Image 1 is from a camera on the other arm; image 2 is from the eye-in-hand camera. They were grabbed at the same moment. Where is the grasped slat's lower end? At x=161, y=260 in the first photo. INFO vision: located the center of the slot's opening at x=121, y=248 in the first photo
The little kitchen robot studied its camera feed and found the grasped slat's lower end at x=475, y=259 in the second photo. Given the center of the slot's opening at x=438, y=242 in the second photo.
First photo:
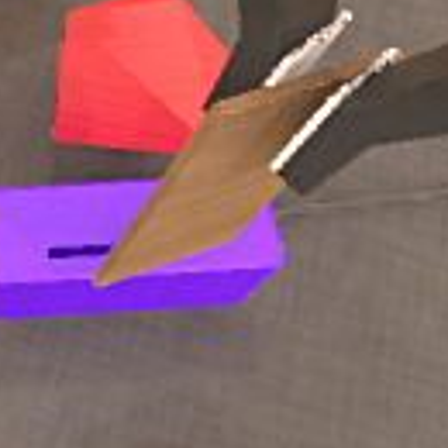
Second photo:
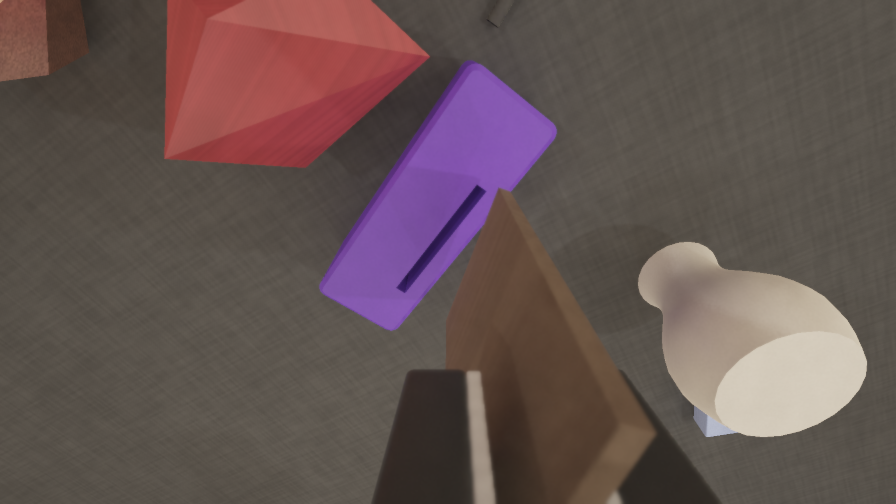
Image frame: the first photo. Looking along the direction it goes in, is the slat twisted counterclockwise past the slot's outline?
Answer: Yes.
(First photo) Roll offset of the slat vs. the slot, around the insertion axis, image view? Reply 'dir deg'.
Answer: ccw 17
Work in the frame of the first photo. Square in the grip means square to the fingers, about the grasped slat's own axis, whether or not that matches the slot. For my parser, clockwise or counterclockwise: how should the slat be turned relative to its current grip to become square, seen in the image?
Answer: counterclockwise
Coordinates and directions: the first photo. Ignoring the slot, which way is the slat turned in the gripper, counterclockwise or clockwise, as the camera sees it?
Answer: It's turned clockwise in the gripper.
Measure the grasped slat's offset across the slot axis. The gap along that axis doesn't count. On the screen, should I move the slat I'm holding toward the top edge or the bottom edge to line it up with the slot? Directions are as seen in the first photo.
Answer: top
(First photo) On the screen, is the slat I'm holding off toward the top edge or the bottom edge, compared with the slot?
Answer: bottom
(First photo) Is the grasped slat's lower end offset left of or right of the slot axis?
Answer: right
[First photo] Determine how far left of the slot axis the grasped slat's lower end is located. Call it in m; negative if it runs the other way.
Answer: -0.0077
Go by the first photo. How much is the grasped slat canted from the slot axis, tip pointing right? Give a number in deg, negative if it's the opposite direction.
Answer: -4
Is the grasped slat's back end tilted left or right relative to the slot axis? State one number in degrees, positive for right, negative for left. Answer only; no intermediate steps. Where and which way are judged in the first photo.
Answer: +4
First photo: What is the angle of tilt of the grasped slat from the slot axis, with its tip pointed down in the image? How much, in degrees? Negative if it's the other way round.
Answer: +3
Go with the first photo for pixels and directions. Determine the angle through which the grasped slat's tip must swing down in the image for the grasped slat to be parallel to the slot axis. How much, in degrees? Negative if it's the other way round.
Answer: -3
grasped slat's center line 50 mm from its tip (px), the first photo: x=233, y=175
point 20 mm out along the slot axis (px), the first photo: x=139, y=222
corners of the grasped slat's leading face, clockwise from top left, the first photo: x=90, y=278, x=224, y=232, x=230, y=242, x=95, y=288
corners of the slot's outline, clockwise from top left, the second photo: x=477, y=184, x=486, y=191, x=405, y=293, x=396, y=288
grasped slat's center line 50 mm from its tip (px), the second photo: x=492, y=358
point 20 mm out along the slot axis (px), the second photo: x=437, y=271
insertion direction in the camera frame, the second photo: [0.00, -0.45, 0.89]
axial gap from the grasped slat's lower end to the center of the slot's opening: 0.0125 m
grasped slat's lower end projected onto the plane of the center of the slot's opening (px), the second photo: x=473, y=242
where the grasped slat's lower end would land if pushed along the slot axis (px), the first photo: x=149, y=275
